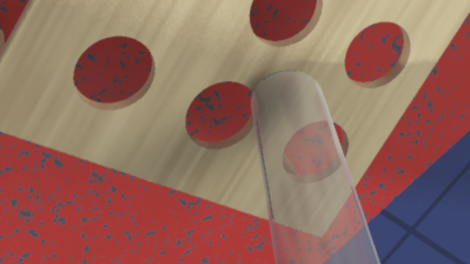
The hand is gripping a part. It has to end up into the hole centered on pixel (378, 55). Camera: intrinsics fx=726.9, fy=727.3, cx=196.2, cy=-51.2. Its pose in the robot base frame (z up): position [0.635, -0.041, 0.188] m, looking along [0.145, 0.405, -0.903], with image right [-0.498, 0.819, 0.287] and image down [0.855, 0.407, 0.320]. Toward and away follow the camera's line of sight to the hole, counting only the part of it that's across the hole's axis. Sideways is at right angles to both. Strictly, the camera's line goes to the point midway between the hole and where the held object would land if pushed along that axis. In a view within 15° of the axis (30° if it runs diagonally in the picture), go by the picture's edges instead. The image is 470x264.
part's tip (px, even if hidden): [286, 99]
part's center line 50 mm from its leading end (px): [322, 245]
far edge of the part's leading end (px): [306, 121]
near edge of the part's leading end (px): [266, 78]
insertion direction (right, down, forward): [-0.29, -0.32, 0.90]
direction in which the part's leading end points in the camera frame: [-0.02, -0.35, 0.94]
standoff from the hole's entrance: 3.7 mm
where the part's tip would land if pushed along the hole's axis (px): [280, 92]
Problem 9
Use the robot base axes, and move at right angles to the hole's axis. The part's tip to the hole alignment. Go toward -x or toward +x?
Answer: -x
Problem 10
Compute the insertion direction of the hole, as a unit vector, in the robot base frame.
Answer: [0.00, 0.00, -1.00]
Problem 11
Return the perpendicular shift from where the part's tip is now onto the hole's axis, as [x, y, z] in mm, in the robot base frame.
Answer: [-19.6, 19.9, 0.0]
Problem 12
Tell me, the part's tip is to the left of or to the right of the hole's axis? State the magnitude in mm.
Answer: left, 24.8 mm
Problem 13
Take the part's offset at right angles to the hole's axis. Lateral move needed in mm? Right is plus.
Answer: 24.8 mm
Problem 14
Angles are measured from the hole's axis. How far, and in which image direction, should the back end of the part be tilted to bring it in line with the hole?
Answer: 12° to the right
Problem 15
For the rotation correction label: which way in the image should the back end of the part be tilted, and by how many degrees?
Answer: Right, 12°
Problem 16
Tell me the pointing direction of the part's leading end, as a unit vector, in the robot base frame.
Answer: [-0.15, 0.22, -0.96]
